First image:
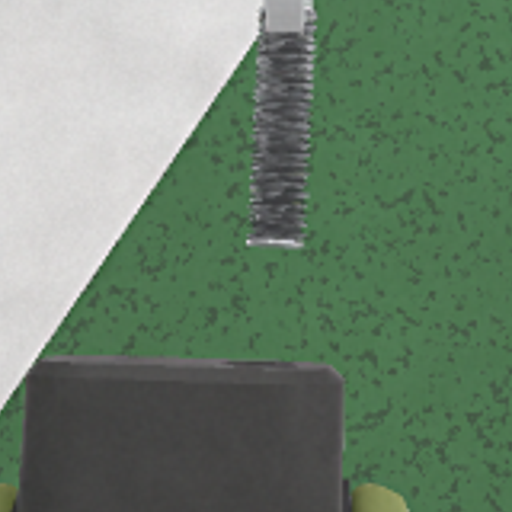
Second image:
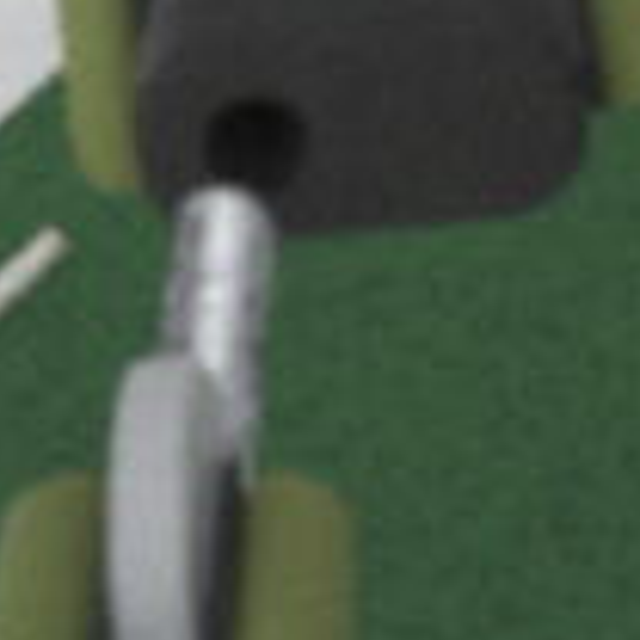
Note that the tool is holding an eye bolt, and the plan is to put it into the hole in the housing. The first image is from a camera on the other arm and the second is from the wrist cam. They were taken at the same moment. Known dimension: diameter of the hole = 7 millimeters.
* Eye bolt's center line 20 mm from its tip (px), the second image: [198, 445]
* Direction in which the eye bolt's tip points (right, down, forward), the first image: [-0.05, 0.97, -0.25]
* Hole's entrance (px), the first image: [257, 364]
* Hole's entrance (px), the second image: [257, 148]
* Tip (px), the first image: [275, 246]
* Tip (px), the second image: [225, 231]
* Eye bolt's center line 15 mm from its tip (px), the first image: [283, 90]
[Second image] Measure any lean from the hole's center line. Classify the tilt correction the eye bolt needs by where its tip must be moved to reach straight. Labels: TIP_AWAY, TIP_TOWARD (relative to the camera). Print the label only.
TIP_AWAY
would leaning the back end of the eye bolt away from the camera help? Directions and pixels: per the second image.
no
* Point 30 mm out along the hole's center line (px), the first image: [268, 47]
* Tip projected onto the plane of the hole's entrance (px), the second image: [234, 143]
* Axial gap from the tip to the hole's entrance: 10.8 mm
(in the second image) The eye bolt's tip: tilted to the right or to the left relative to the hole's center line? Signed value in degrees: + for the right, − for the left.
0
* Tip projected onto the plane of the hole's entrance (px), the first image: [272, 364]
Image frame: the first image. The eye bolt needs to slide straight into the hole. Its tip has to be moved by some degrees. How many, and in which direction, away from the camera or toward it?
3 degrees, away from the camera.
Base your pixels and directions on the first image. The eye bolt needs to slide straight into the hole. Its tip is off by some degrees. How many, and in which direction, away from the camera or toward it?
3 degrees, toward the camera.
